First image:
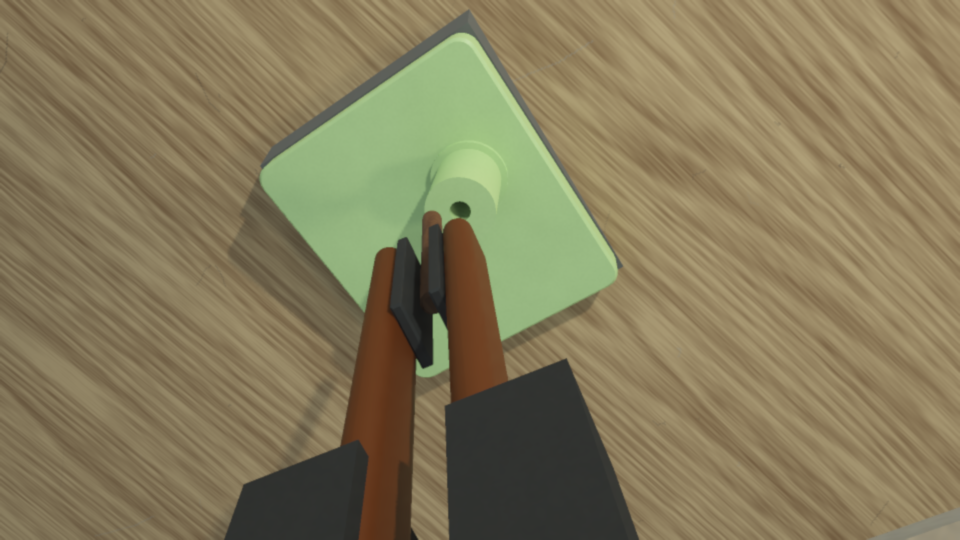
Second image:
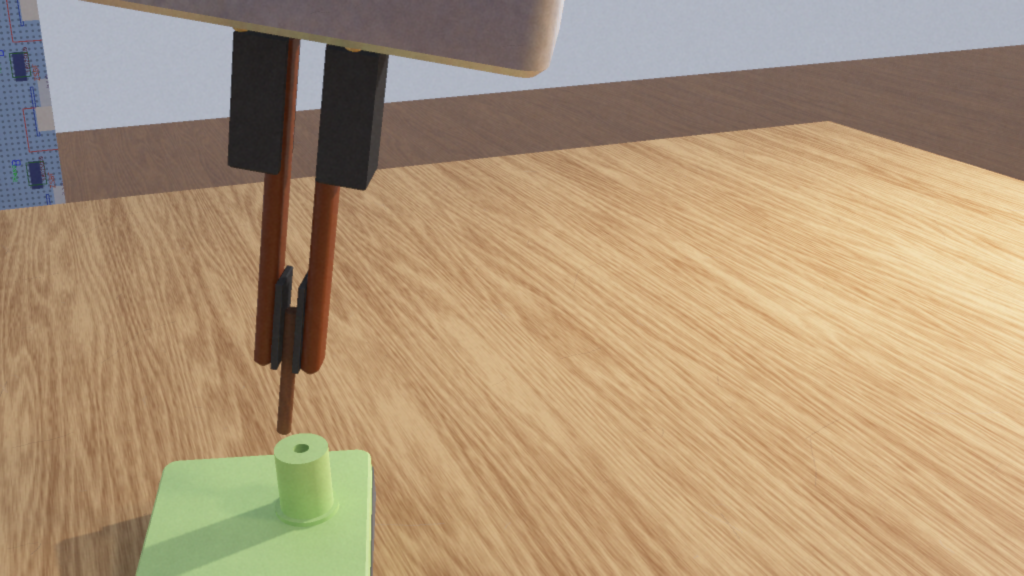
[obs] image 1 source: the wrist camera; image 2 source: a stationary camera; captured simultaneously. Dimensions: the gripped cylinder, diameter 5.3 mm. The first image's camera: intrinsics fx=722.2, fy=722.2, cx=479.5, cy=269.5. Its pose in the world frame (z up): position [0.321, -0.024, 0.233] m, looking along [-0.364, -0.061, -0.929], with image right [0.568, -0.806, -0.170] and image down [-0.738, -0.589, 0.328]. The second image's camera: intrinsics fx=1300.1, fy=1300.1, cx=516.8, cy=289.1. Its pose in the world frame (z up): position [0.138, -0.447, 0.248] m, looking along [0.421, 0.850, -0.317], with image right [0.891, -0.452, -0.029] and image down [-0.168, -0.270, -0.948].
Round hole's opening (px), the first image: [460, 211]
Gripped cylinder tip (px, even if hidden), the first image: [432, 218]
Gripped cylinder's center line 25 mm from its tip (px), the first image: [432, 253]
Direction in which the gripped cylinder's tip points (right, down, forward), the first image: [-0.06, -0.40, 0.92]
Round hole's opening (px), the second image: [301, 448]
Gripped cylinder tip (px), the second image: [283, 431]
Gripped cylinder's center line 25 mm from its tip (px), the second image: [287, 374]
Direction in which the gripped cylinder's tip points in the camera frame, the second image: [-0.14, 0.87, 0.47]
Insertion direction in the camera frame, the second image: [0.01, 0.89, 0.46]
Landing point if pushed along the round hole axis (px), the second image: [285, 443]
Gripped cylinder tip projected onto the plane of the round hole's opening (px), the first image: [434, 211]

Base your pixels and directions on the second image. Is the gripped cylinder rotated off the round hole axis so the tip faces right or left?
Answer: Left

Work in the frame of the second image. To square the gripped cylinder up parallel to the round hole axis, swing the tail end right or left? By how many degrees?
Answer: Left, 8.8°

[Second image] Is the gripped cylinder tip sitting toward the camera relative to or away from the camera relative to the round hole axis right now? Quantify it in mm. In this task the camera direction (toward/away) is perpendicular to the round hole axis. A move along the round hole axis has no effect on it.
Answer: Away, 4.4 mm

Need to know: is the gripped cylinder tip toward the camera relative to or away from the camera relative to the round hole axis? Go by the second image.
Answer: Away

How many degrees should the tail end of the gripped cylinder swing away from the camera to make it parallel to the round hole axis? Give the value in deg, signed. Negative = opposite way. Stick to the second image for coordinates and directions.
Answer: +2.7

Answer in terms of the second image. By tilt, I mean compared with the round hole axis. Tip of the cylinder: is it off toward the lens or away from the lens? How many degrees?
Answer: Away from the lens, 2.7°
